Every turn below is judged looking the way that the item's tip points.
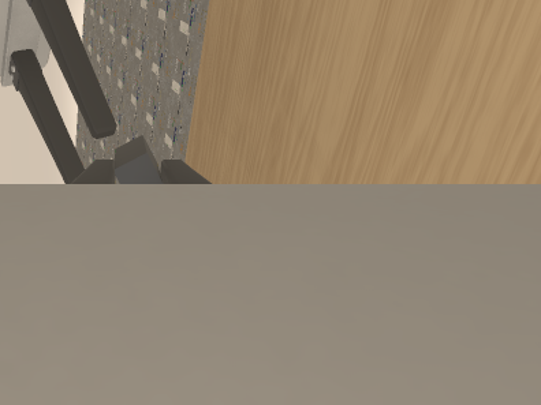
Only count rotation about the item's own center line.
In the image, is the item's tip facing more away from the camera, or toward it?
Away
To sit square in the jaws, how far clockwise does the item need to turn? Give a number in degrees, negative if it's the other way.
+28
